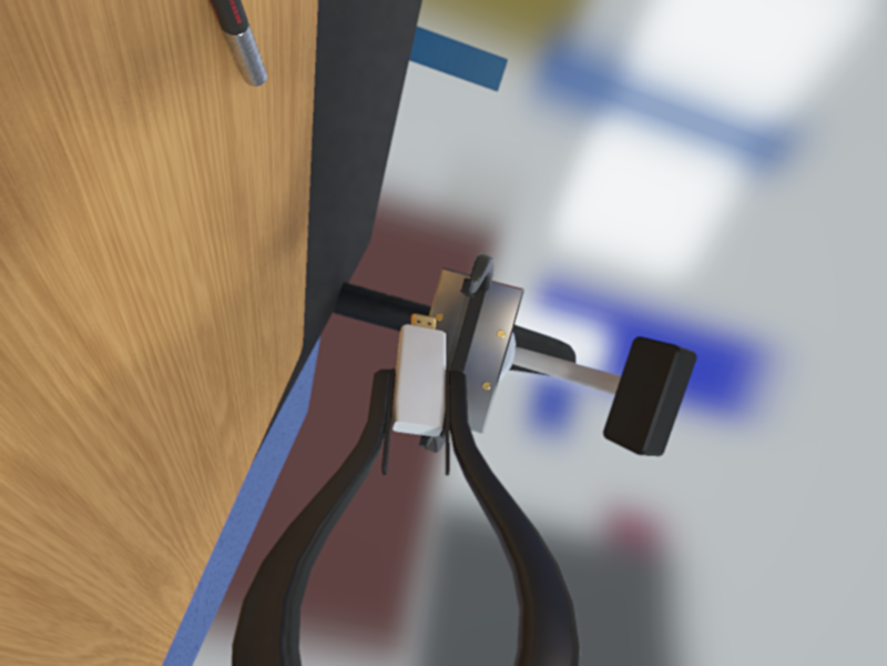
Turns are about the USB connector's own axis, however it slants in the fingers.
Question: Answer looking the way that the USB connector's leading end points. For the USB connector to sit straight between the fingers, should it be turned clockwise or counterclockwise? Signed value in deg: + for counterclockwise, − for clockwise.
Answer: 14
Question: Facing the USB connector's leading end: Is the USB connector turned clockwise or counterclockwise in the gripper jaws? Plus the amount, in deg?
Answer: counterclockwise, 14°
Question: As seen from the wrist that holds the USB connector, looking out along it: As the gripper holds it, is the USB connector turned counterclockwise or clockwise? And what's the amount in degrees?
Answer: clockwise, 14°
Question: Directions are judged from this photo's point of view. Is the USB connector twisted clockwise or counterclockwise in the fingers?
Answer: clockwise
